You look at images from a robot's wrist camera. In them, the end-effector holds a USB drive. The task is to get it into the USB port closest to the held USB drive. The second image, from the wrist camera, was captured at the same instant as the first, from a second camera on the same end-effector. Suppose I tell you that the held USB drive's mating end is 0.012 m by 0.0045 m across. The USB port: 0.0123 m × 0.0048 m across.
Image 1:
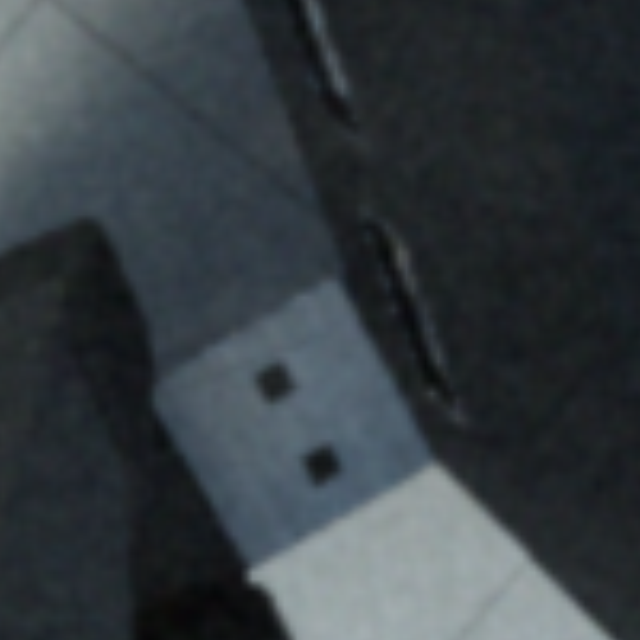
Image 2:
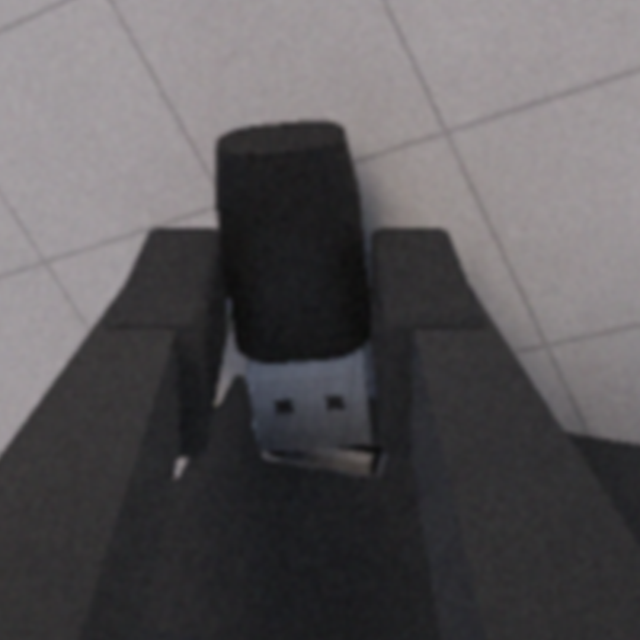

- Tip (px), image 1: (381, 359)
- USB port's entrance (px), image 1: (412, 315)
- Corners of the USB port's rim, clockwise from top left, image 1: (360, 208), (400, 241), (461, 419), (423, 382)
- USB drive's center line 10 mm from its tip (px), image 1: (221, 453)
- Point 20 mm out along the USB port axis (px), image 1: (90, 492)
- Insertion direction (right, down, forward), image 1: [0.87, -0.48, 0.11]
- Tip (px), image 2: (315, 437)
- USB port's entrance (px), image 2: (325, 451)
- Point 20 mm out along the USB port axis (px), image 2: (320, 301)
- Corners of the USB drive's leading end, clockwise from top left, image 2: (260, 429), (370, 421), (371, 445), (258, 454)
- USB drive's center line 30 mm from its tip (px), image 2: (285, 178)
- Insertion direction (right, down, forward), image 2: [0.03, 0.85, 0.52]
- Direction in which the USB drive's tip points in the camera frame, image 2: [0.10, 0.91, 0.41]
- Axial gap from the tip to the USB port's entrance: 2.8 mm
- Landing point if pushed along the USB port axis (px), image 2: (315, 457)
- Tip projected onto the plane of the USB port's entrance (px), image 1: (426, 335)
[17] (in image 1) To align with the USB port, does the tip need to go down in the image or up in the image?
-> Up
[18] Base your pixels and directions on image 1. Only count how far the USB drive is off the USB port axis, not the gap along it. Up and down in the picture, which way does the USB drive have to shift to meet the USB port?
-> Up
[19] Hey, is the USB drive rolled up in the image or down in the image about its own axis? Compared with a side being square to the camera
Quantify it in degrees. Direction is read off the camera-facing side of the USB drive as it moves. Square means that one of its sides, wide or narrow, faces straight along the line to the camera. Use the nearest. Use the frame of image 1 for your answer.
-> Down, 19°
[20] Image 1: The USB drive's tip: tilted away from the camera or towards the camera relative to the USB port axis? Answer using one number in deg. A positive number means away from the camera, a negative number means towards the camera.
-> -8
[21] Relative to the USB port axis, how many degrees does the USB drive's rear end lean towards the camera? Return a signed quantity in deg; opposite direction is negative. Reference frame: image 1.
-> -8
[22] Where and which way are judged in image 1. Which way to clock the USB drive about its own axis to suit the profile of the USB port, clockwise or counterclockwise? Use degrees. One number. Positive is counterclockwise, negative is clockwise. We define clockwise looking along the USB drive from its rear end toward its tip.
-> -17
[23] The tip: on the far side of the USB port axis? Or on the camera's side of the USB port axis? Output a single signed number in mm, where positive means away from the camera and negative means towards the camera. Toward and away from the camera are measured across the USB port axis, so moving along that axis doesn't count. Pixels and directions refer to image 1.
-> -0.5
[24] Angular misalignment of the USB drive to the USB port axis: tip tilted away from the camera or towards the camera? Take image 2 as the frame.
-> Towards
